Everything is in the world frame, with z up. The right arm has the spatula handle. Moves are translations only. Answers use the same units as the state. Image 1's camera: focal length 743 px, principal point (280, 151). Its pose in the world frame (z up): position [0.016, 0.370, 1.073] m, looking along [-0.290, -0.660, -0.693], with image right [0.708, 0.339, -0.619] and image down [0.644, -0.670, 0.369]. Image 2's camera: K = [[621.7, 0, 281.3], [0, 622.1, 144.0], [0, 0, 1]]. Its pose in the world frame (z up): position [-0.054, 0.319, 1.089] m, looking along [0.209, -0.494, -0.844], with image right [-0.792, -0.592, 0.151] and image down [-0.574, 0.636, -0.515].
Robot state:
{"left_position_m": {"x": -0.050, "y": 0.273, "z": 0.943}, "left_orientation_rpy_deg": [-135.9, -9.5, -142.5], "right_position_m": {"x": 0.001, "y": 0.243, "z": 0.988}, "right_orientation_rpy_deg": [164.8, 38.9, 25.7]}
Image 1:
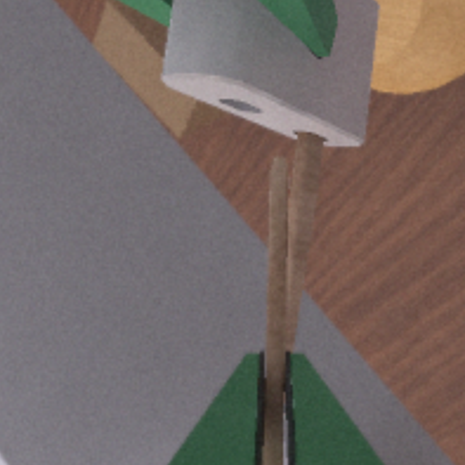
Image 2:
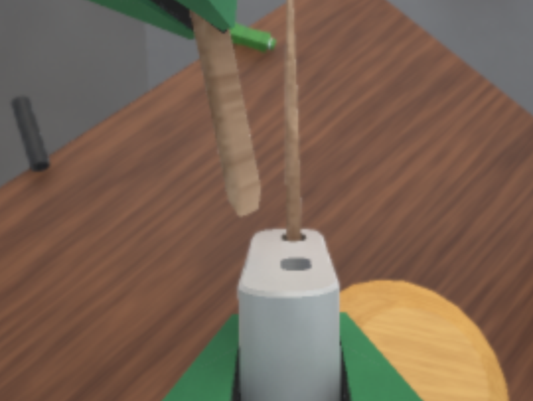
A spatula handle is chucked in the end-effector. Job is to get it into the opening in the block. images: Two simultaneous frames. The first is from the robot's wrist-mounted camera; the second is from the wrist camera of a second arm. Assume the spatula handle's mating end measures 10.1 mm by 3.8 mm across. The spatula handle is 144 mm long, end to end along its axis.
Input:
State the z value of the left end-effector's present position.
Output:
0.943 m
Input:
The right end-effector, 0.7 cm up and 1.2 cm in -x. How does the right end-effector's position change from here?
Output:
{"x": -0.012, "y": 0.000, "z": 0.007}
